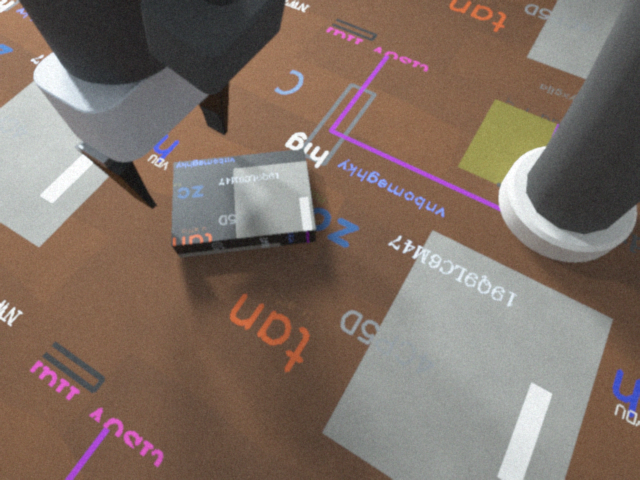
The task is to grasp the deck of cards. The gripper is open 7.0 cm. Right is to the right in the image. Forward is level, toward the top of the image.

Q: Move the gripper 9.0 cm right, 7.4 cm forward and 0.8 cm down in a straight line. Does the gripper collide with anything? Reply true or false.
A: false
